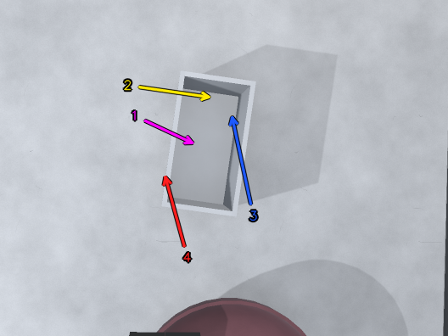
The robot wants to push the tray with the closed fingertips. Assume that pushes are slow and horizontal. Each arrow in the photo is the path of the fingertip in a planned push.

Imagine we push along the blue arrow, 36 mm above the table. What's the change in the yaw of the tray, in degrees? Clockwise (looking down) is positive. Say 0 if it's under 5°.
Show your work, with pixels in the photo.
The push goes from (250, 203) to (232, 117).
In the photo, it goes mostly up.
The center of mass is at (204, 145).
The push's line passes right of the center of mass.
Pushing up, right of the center of mass, turns it counterclockwise.
Answer: -10
